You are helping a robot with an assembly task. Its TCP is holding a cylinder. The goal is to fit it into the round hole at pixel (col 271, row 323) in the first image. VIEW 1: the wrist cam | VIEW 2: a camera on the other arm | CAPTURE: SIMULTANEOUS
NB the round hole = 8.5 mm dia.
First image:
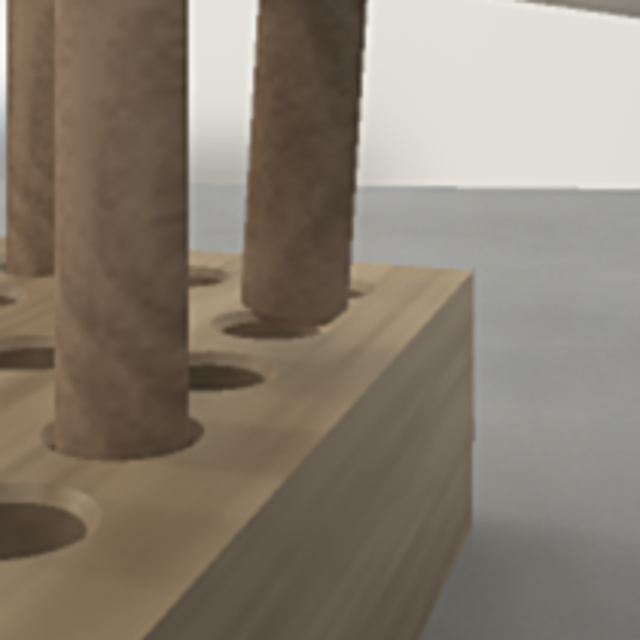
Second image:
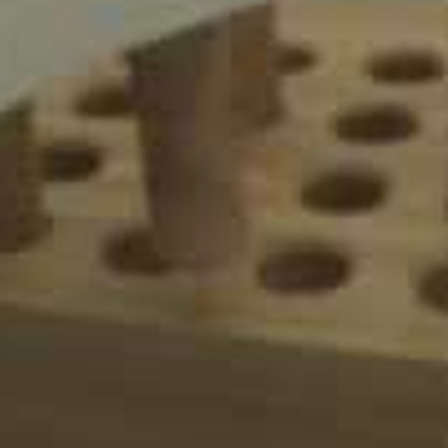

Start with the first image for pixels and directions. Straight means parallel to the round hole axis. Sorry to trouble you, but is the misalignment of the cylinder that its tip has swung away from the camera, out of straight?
Yes
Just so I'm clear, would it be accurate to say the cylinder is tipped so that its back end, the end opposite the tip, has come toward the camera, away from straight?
Yes
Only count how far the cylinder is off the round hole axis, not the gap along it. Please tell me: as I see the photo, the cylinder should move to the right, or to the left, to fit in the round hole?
To the left
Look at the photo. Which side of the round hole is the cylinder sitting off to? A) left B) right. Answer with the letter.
B
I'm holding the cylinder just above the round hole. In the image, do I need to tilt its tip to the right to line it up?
Yes
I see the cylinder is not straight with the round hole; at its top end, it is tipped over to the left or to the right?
It is tipped to the right.
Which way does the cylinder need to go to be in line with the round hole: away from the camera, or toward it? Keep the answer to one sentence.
It needs to go away from the camera.
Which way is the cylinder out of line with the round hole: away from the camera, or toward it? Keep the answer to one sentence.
It is out of line toward the camera.
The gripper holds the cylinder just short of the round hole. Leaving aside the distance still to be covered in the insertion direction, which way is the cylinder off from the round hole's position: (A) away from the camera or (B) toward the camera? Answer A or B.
B
